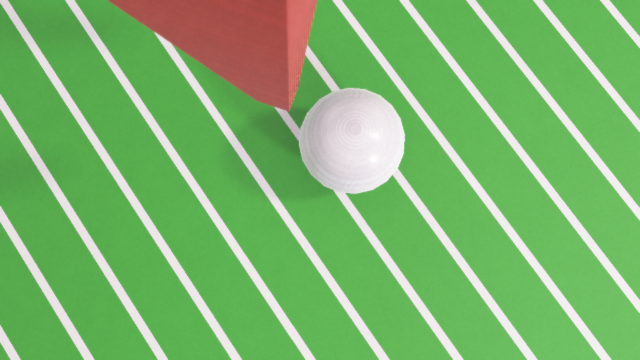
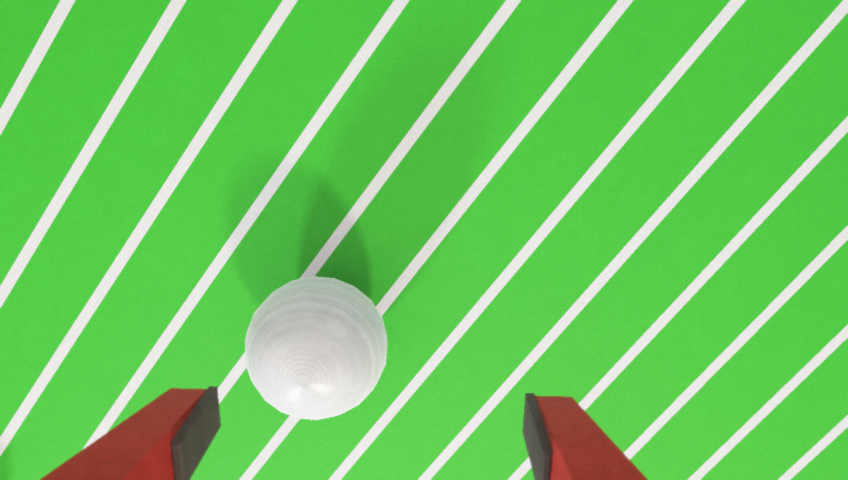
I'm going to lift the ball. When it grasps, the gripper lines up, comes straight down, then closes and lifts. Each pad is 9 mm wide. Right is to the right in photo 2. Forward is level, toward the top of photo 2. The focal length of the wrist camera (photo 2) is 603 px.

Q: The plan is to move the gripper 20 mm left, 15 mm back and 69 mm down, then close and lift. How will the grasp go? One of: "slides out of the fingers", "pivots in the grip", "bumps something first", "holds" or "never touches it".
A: holds
